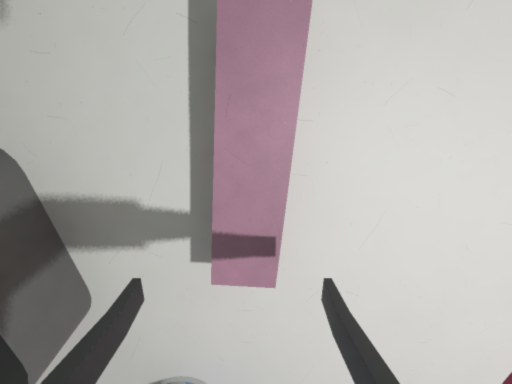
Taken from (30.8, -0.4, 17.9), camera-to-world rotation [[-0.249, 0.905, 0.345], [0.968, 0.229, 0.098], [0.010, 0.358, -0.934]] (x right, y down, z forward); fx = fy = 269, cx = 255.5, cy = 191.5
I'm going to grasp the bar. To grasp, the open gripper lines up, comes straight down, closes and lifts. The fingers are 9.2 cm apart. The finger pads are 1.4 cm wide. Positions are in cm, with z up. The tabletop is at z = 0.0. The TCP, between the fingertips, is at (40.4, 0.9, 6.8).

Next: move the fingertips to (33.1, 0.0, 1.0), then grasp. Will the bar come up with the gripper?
Yes.

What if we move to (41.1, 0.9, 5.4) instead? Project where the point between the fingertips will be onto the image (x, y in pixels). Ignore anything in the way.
(231, 281)
